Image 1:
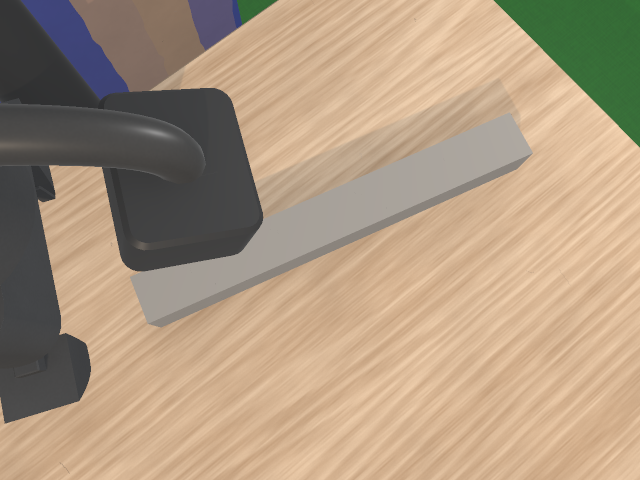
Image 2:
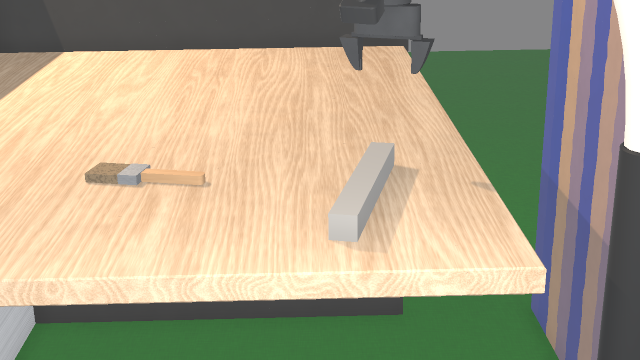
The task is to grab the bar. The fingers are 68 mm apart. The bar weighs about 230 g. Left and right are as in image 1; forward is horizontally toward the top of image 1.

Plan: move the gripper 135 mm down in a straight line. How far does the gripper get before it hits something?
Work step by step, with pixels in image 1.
Path of the gripper's tip: [63, 270] to [150, 304]
Height above the table: 126 mm to -8 mm
After 127 mm, a finger hits the table at [139, 253].
Answer: About 127 mm
